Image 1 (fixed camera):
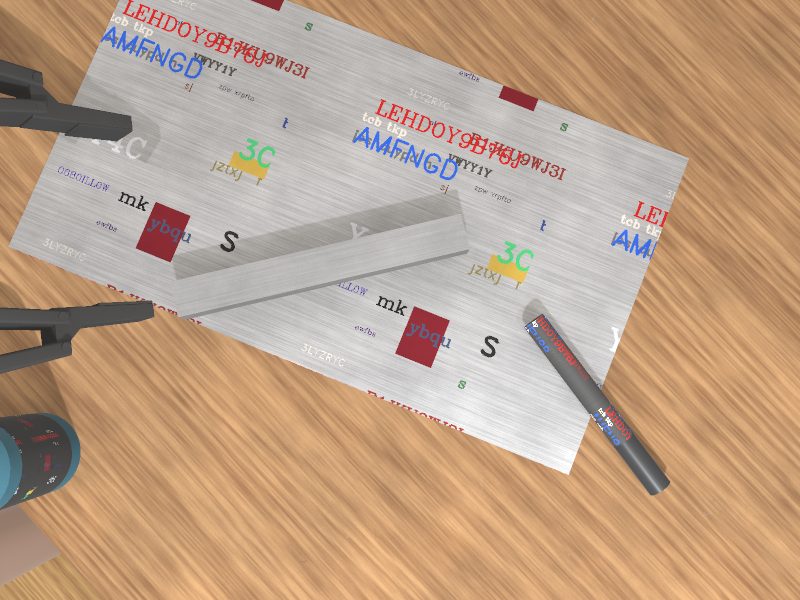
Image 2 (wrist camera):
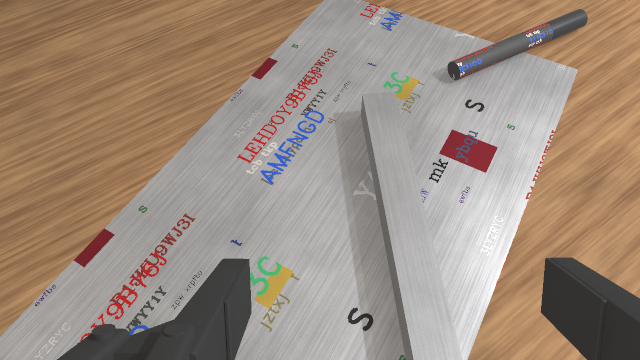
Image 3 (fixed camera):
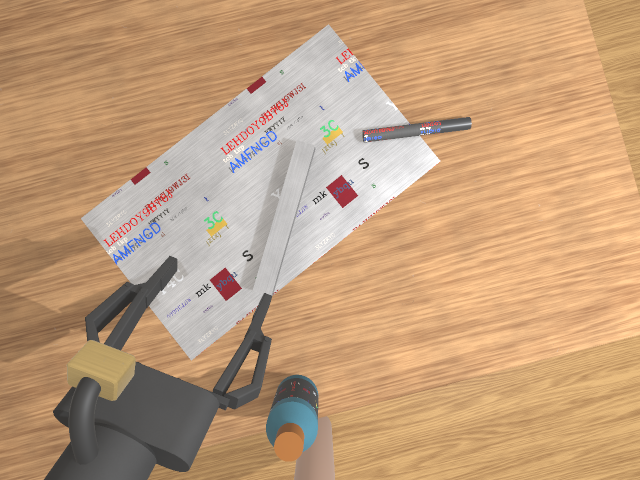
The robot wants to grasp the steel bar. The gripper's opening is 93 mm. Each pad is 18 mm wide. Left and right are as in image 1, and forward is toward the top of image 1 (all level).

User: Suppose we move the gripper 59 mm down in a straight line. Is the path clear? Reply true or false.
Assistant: true
